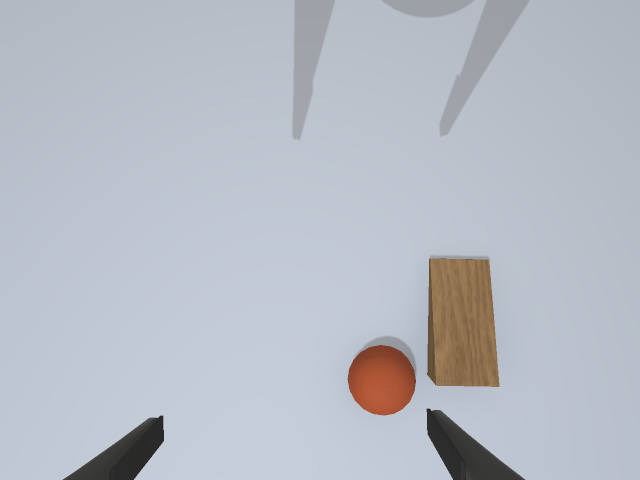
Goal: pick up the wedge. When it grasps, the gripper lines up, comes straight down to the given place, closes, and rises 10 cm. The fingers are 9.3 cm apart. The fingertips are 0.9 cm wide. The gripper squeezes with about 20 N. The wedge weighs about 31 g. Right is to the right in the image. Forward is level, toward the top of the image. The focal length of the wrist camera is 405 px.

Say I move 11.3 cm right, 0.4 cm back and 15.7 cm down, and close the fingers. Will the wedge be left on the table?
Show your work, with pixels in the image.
Open fingertips: (397, 335) and (523, 332)
Their height above the table: 0.7 cm
Way in: clear.
The fingers overlap it by 1.0 cm from their tips.
Width at the pads: 4.4 cm
Once gripped, the pads press on it head-on.
Weight: about 31 g
Center of mass: (460, 334), 0.0 cm horizontally from the middle of where it's gripped
The pads can hold that.
Answer: No
